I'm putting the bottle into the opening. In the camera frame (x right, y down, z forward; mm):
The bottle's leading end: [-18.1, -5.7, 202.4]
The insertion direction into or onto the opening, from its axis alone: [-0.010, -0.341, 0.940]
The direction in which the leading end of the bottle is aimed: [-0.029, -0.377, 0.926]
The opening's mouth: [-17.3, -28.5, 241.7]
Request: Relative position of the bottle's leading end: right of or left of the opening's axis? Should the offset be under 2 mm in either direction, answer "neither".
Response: neither
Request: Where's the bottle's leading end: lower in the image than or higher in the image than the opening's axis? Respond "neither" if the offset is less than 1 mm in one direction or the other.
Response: Lower
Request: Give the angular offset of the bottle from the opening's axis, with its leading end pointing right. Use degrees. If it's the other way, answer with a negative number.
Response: -1.1
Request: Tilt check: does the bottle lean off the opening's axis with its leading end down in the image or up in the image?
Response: Up
